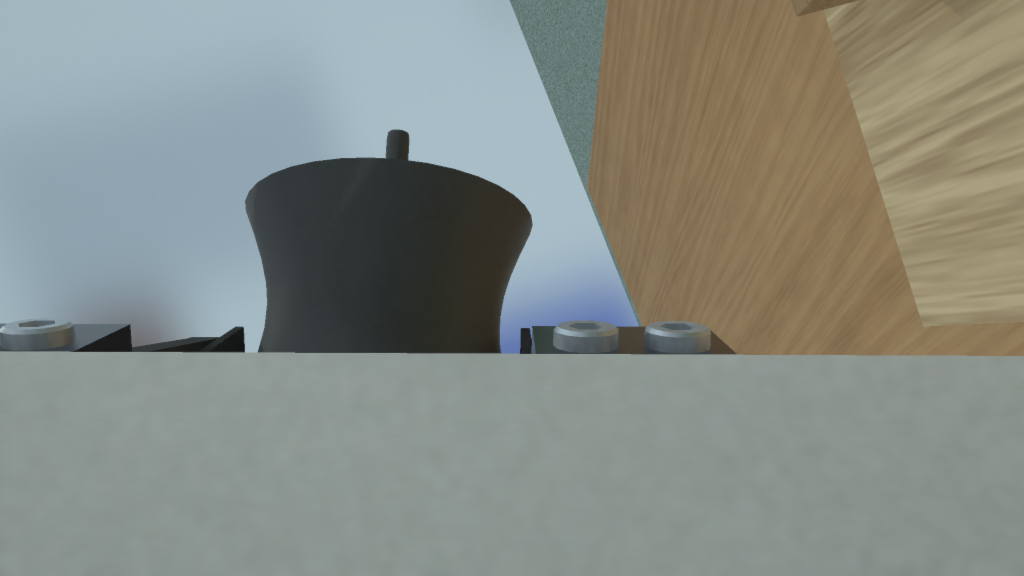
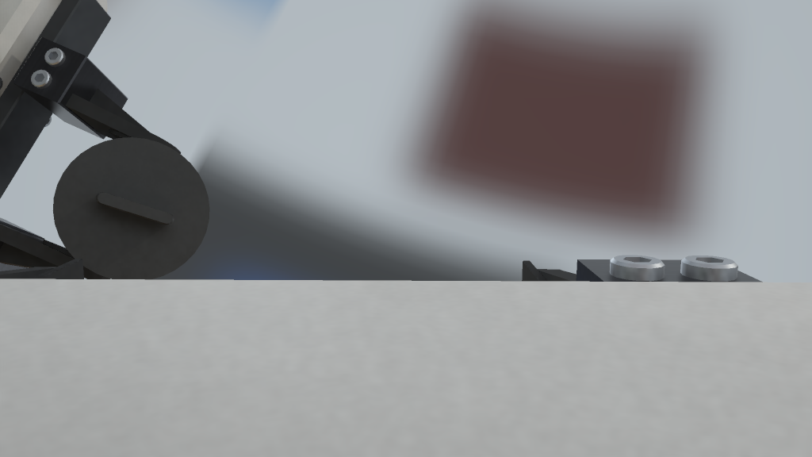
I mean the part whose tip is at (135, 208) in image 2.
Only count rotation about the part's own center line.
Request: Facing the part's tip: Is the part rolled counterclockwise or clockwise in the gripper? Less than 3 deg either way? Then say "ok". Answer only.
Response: counterclockwise
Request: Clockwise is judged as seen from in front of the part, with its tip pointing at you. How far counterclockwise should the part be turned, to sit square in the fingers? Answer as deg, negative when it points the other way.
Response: -9
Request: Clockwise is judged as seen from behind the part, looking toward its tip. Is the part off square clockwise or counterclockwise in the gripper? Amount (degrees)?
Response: clockwise, 9 deg
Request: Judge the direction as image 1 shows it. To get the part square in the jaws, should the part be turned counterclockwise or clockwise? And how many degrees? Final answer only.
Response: counterclockwise, 9 deg
